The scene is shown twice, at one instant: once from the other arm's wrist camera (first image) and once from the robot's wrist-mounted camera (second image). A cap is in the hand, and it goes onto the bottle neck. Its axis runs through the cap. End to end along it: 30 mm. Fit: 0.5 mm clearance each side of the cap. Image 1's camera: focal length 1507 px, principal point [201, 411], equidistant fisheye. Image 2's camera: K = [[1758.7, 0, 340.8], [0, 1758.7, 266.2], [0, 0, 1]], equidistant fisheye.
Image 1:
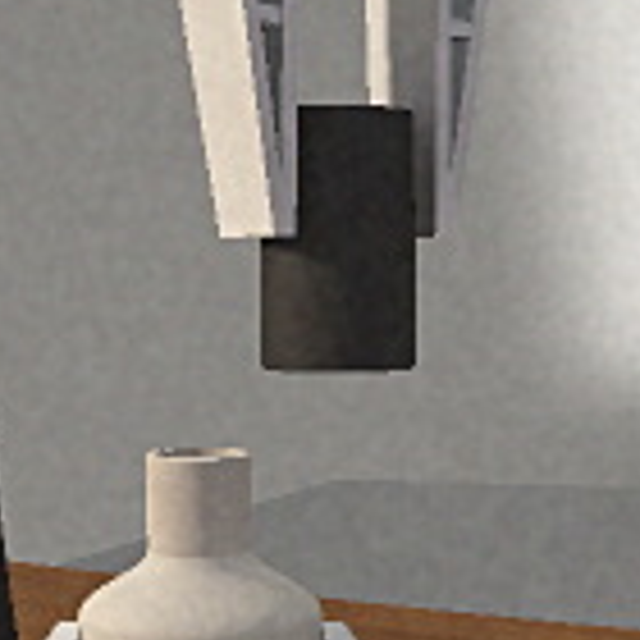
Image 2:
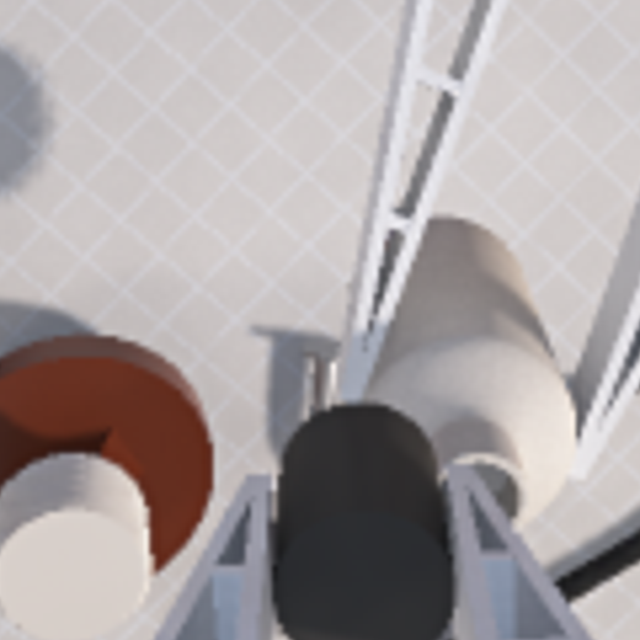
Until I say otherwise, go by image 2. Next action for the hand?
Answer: Move the cap 0.0137 m right and 0.0099 m to the far side. Then slide it straight on.
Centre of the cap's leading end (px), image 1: [338, 368]
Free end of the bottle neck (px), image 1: [198, 452]
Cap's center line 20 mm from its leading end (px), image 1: [337, 198]
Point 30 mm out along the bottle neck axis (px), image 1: [195, 202]
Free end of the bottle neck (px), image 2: [478, 500]
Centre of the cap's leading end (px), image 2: [358, 474]
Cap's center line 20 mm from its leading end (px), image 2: [362, 550]
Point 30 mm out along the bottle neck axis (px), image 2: [501, 615]
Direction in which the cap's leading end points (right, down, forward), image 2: [-0.01, -0.28, 0.96]
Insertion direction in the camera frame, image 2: [-0.01, -0.28, 0.96]
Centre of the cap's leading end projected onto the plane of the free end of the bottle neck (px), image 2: [357, 441]
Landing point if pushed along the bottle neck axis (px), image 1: [338, 453]

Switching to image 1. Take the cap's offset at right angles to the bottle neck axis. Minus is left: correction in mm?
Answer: -16.8 mm

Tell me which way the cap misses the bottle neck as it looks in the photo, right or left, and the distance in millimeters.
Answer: Right, 16.8 millimeters
